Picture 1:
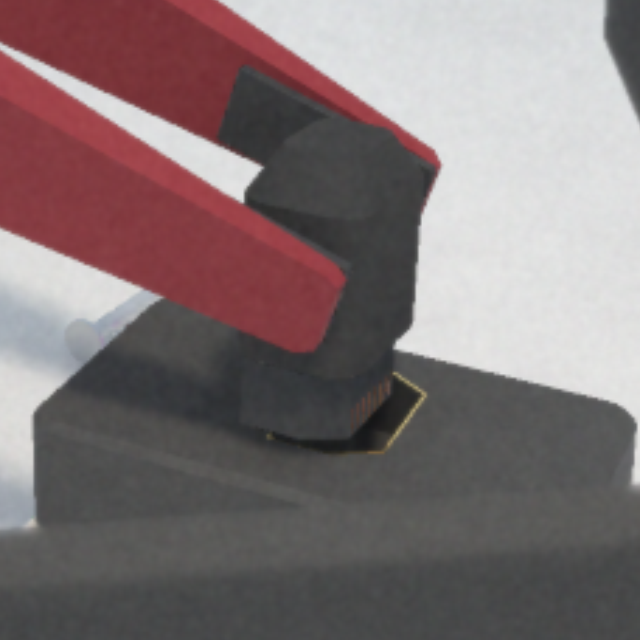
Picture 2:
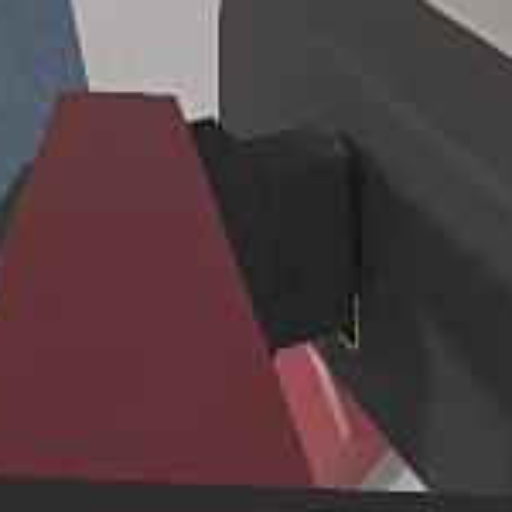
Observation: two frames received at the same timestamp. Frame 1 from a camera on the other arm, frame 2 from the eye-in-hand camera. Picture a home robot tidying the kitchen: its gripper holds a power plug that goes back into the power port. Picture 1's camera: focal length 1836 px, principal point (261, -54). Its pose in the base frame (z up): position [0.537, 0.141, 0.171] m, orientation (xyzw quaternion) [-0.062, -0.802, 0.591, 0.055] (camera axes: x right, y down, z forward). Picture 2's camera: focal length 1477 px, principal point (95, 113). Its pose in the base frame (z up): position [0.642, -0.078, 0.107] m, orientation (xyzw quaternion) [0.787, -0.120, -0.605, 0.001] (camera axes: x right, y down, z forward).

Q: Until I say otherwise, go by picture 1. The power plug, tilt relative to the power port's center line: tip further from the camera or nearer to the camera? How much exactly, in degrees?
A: nearer, 6°

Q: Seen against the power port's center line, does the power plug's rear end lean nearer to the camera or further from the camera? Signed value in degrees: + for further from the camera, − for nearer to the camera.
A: 6

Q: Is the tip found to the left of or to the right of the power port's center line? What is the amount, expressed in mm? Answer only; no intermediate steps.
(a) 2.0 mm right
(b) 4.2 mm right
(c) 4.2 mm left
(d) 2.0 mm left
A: c

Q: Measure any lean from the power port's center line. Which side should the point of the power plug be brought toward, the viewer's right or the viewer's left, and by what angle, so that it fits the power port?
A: The viewer's right, 2°

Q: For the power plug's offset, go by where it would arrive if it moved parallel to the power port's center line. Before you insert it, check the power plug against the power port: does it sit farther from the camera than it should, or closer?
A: Closer

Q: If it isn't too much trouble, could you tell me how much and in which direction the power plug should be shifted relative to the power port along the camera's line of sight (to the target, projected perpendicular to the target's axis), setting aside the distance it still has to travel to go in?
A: 3.0 mm away from the camera

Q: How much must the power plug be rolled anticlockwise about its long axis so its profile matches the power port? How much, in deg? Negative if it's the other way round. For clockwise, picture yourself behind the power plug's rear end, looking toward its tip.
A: 1
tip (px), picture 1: (322, 405)
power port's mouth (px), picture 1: (353, 409)
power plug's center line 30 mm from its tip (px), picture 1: (335, 189)
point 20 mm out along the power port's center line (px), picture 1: (357, 274)
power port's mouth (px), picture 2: (330, 233)
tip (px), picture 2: (324, 213)
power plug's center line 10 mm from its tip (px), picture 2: (241, 237)
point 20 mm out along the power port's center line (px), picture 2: (164, 263)
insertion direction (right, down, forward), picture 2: [0.95, -0.15, 0.27]
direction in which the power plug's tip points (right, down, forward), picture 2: [0.94, -0.24, 0.23]
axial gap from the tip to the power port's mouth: 2.3 mm
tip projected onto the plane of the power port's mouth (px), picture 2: (343, 210)
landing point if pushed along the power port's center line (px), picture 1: (321, 420)

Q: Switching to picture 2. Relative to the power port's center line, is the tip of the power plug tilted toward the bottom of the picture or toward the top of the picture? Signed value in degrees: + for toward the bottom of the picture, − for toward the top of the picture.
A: -5

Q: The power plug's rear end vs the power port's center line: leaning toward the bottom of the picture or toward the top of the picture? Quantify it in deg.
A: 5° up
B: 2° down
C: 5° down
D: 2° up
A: C
